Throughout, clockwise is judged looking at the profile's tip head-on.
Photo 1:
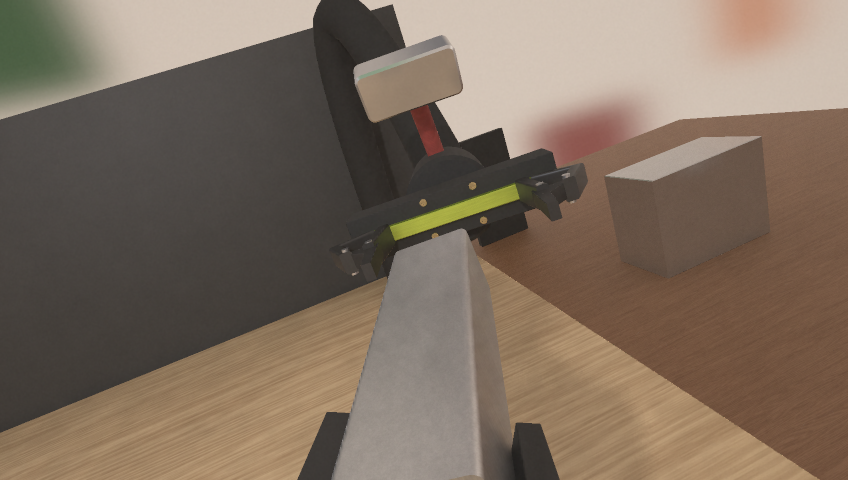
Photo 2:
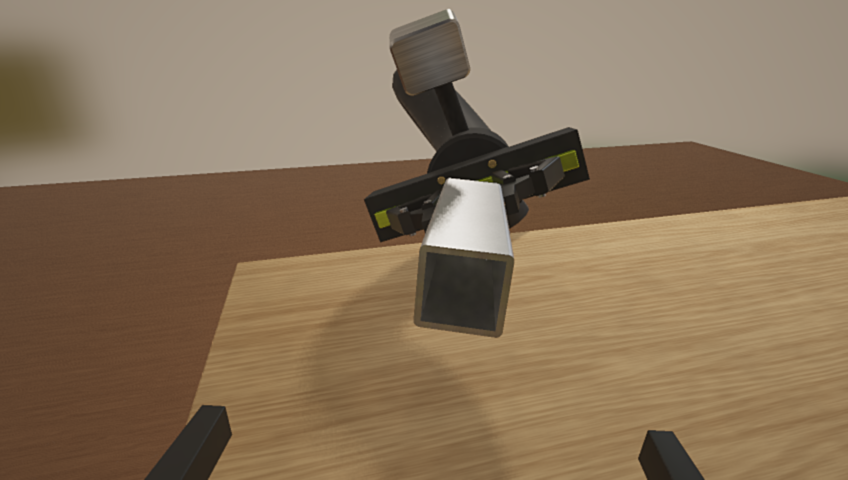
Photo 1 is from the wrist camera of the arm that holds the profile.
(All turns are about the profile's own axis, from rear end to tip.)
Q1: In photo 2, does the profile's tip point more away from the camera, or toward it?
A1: Toward
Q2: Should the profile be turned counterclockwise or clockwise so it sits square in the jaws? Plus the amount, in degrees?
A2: Counterclockwise, 24.2°
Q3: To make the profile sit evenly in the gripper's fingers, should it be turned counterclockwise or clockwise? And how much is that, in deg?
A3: Counterclockwise, 24.2°
